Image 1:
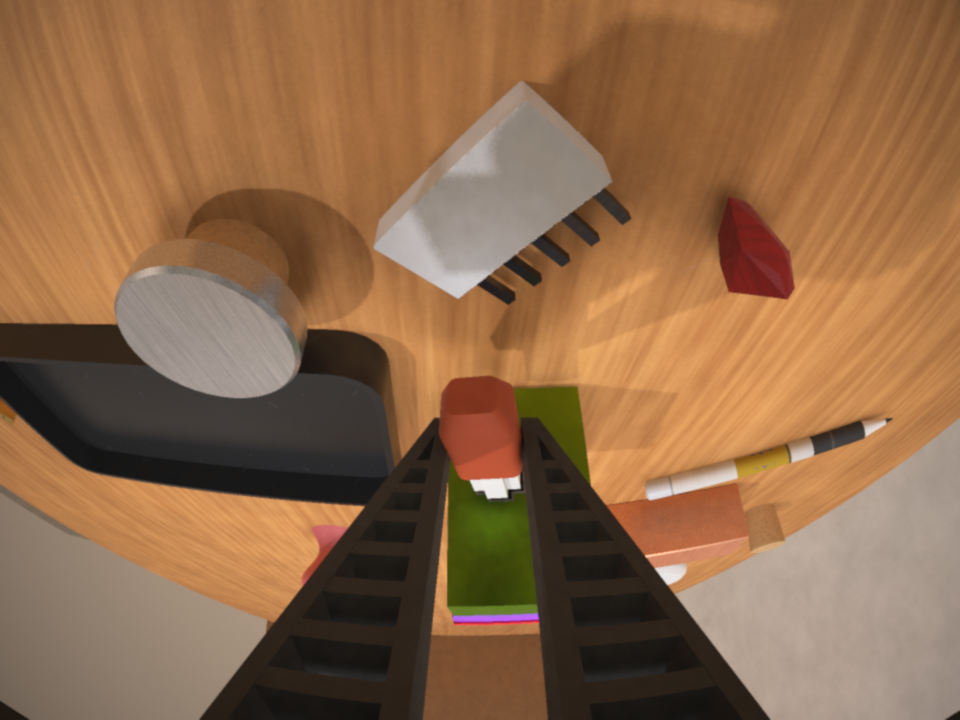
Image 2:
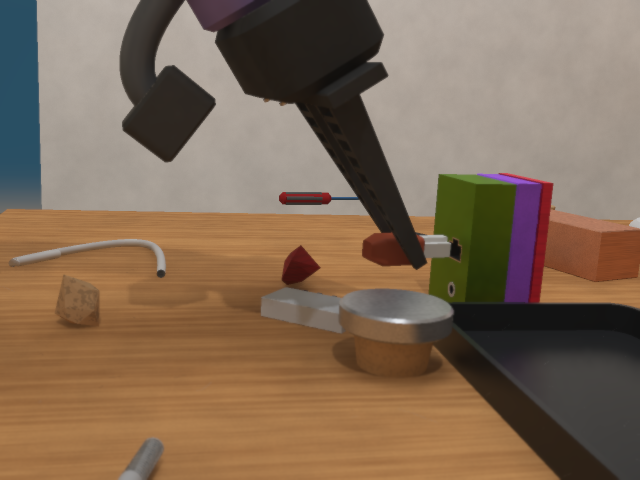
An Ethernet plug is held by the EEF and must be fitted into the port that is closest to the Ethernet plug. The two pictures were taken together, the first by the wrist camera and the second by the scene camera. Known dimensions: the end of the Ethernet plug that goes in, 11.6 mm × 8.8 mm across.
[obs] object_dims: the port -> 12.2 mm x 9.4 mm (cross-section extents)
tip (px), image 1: (497, 478)
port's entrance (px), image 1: (500, 479)
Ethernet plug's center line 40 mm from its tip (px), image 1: (472, 397)
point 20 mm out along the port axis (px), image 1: (501, 447)
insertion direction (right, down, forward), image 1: [0.02, 0.59, 0.80]
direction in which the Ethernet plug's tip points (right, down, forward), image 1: [0.14, 0.58, 0.80]
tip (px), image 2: (443, 247)
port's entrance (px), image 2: (454, 251)
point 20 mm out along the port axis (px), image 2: (416, 251)
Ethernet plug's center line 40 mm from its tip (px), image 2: (368, 250)
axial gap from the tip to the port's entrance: 6.4 mm
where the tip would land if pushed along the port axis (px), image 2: (456, 247)
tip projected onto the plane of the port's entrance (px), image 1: (497, 487)
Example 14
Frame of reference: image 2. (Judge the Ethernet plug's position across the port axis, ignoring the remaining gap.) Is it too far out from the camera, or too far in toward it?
Too far in toward the camera, 1.4 mm.
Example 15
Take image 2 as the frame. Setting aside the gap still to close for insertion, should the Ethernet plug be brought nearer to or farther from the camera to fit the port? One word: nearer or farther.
farther
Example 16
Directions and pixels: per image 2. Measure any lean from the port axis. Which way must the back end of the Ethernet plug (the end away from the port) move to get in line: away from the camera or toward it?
Away from the camera
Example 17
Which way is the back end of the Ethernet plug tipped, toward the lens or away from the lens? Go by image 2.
Toward the lens
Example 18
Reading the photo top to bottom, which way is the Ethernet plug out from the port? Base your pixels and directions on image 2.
Toward the top
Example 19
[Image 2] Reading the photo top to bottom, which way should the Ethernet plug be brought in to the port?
Toward the bottom
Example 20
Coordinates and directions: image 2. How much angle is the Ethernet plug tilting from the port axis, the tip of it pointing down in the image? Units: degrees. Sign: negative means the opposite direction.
-1
